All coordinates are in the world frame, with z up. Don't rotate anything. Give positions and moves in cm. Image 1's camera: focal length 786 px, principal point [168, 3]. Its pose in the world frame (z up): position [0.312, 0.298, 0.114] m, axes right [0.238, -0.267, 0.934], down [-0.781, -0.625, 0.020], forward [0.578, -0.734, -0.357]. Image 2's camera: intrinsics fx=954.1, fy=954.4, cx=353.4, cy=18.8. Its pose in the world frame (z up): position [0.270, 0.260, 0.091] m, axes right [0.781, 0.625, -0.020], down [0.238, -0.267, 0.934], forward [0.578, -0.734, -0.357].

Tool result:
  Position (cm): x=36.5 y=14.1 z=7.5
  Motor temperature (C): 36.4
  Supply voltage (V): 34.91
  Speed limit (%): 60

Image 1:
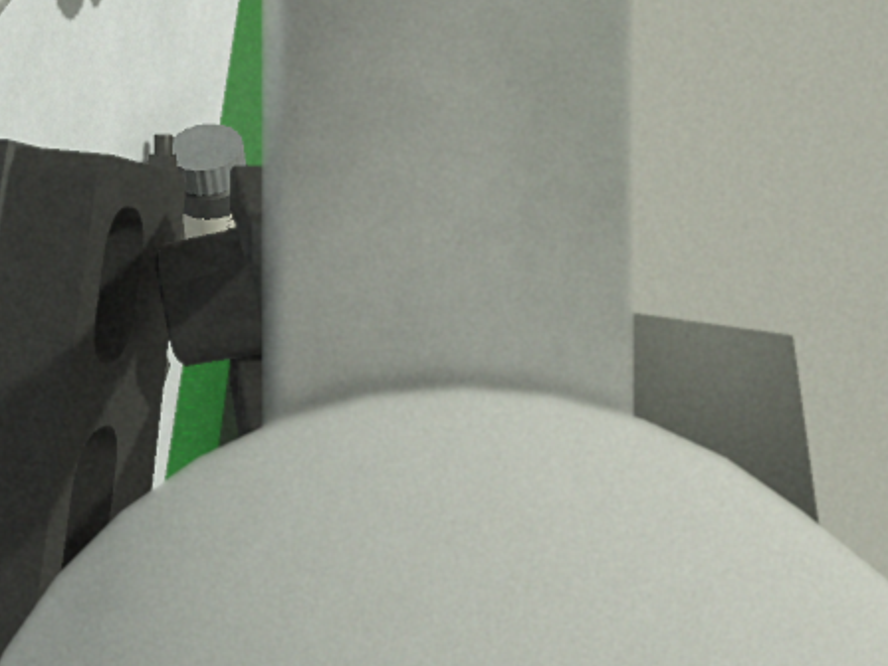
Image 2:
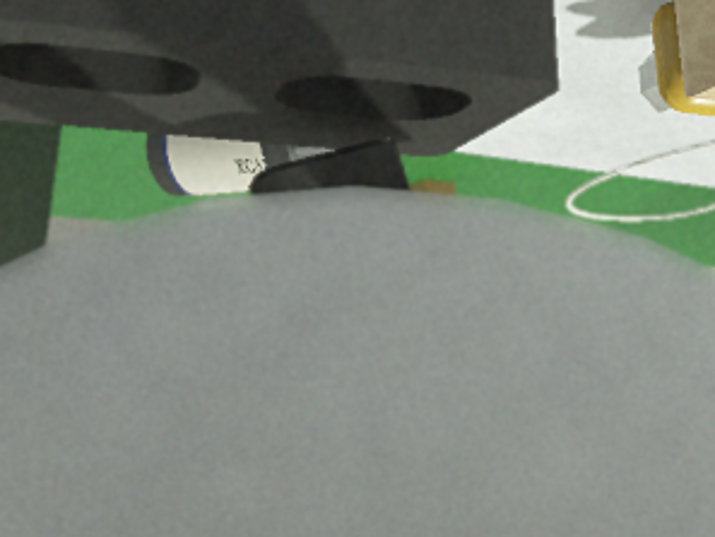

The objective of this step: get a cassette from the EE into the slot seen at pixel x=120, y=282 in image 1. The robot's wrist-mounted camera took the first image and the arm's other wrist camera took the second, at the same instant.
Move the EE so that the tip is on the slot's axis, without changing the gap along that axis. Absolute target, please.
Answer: x=36.3 y=15.6 z=7.5
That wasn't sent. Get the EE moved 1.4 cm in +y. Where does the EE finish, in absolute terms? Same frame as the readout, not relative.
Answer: x=36.5 y=15.5 z=7.5
